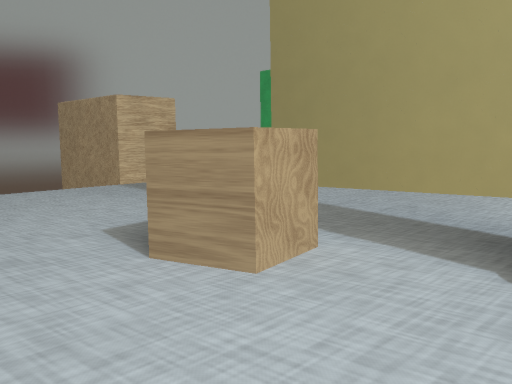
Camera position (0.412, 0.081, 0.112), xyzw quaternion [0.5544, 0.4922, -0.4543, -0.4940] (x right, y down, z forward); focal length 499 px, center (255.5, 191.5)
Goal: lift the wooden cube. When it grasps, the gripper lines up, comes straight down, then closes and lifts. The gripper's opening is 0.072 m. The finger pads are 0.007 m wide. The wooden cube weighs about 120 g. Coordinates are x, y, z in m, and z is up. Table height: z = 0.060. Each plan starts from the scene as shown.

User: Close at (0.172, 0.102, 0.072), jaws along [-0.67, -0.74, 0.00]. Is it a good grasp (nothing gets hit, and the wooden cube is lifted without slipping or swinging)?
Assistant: Yes.

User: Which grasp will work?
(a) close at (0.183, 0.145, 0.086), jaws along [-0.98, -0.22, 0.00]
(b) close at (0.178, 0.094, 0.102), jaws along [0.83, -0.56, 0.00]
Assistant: (b)

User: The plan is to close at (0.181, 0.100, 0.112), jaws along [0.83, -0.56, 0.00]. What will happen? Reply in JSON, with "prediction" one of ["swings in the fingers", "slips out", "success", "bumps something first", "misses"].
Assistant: {"prediction": "success"}
